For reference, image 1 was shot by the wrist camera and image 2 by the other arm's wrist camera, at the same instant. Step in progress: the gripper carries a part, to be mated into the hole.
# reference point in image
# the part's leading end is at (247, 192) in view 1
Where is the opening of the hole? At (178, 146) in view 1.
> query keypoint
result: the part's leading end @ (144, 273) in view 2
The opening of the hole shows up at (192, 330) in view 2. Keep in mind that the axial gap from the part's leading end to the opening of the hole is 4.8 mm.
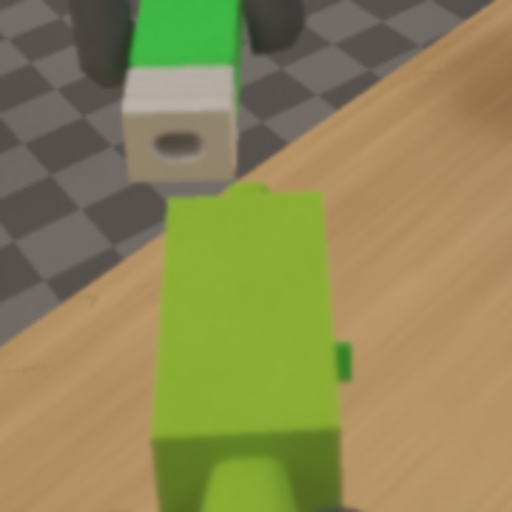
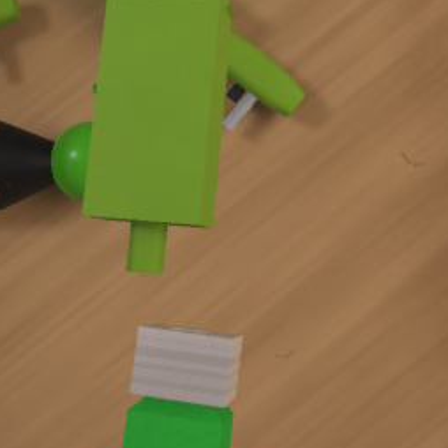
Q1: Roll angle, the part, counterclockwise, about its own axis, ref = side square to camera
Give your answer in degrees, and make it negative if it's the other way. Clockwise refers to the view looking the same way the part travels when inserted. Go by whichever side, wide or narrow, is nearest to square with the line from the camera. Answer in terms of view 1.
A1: 2

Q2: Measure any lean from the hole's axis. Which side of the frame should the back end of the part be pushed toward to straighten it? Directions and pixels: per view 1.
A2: Left

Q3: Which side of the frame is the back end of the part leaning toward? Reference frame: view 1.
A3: Right

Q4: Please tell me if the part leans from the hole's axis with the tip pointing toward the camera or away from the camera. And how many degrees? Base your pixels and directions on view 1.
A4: away, 2°

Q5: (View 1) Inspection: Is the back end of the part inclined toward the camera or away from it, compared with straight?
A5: The back end is inclined 2° toward the camera.
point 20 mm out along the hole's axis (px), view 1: (158, 327)
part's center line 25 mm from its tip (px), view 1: (248, 444)
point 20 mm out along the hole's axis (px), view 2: (218, 129)
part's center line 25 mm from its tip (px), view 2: (169, 32)
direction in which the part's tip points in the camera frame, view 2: [-0.09, 0.98, -0.17]
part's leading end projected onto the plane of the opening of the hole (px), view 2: (137, 322)
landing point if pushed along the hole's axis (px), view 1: (249, 154)

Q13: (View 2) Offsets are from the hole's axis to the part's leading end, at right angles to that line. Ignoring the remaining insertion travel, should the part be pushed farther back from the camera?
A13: No.

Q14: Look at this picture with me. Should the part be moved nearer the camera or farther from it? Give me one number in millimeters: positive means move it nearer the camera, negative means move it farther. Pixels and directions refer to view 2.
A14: +2.2 mm
